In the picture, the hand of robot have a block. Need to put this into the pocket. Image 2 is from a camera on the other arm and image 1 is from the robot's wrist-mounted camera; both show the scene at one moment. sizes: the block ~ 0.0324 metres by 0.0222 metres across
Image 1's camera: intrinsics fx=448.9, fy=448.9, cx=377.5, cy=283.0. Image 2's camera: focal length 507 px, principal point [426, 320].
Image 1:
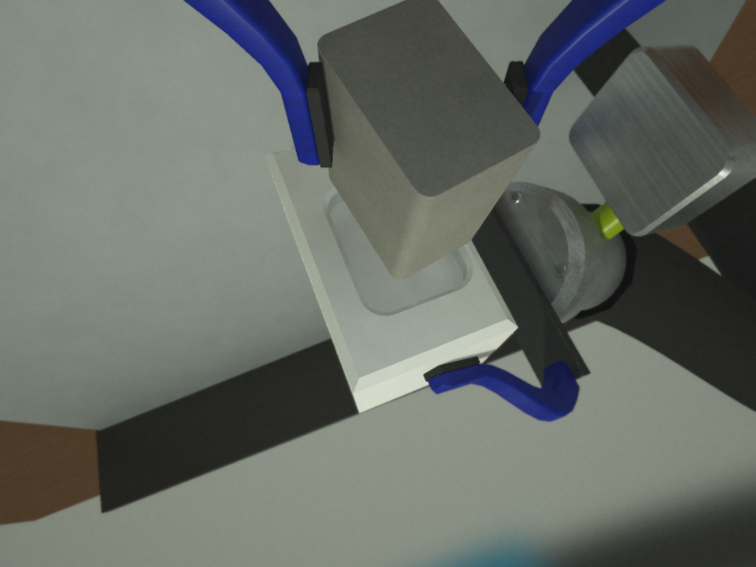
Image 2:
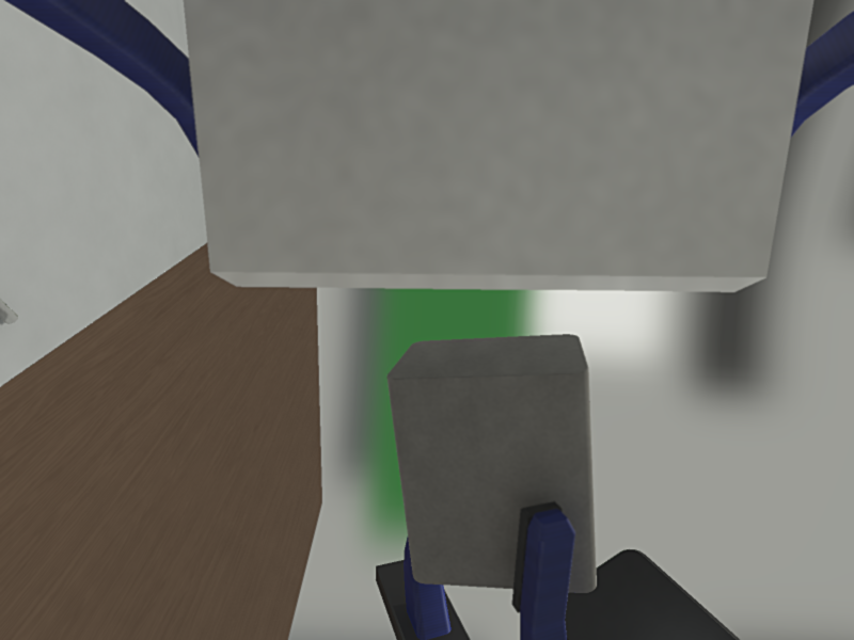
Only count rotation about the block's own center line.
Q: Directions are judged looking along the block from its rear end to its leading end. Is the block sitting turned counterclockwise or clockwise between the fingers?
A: Counterclockwise
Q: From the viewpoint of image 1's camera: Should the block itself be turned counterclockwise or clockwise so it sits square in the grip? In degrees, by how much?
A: Clockwise, 31°
